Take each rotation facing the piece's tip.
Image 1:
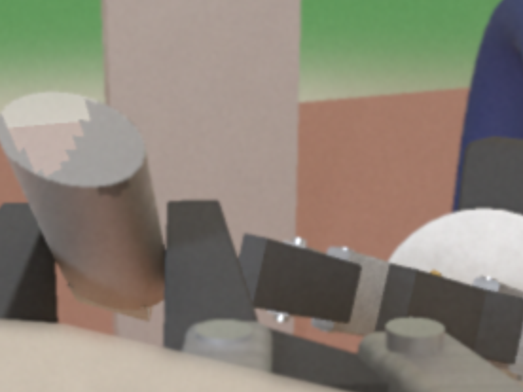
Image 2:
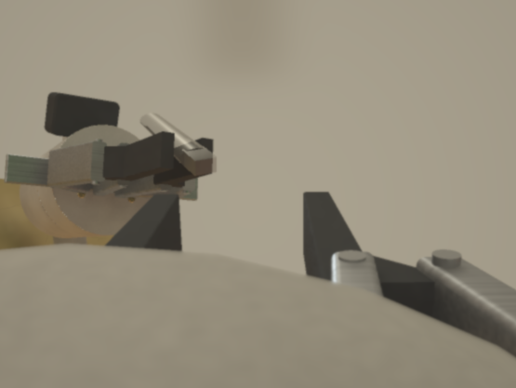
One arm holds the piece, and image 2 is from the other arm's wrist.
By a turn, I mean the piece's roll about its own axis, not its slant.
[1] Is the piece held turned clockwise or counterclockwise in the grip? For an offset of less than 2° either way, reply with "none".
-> counterclockwise
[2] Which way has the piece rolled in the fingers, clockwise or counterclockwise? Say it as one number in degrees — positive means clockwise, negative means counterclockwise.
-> -16
